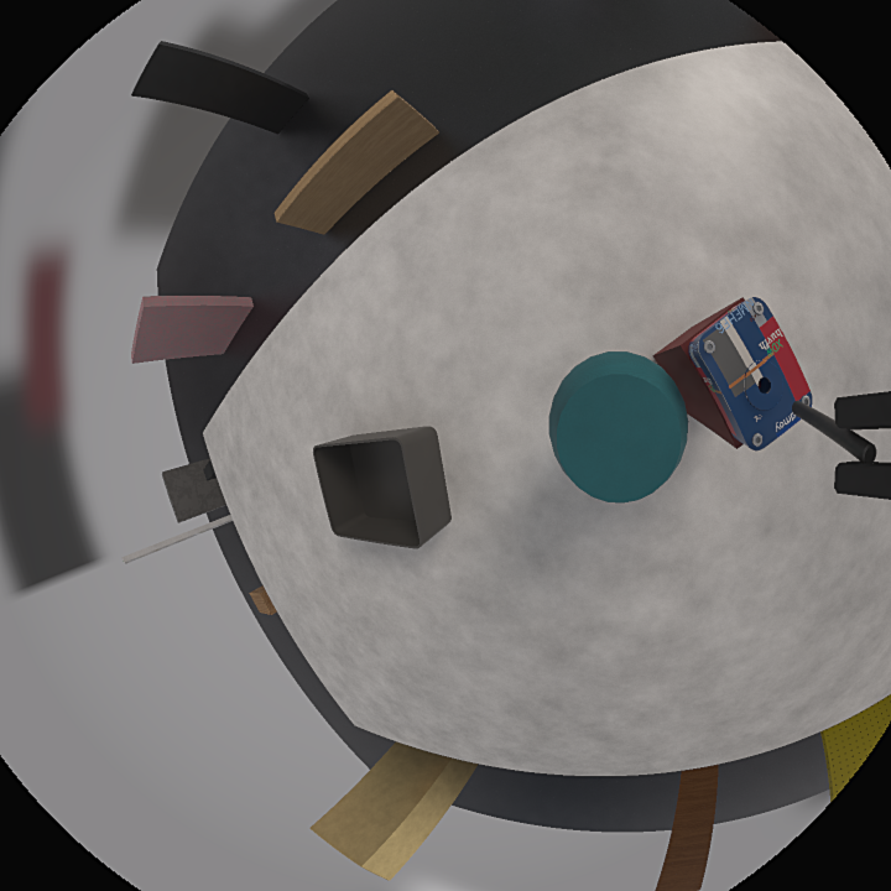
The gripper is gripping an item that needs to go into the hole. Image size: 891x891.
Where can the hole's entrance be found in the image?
[764, 385]
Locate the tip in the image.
[796, 407]
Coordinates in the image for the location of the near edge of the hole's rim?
[758, 384]
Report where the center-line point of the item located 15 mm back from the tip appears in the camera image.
[812, 416]
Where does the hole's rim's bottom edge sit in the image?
[763, 393]
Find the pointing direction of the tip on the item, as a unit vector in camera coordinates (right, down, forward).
[0.57, -0.30, 0.77]
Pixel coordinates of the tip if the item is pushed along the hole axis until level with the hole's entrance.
[785, 404]
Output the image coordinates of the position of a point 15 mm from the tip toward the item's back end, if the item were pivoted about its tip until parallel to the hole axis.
[814, 412]
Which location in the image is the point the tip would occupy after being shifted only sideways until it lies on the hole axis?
[775, 387]
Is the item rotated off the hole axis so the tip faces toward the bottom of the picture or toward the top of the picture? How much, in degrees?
6° up
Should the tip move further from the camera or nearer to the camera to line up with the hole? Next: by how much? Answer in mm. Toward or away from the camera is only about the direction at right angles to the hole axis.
12.5 mm nearer
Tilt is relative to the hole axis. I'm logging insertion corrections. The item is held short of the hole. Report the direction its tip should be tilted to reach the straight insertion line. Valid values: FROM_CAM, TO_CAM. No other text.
TO_CAM
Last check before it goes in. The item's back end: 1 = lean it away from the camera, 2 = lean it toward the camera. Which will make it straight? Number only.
1
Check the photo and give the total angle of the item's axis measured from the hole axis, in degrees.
7
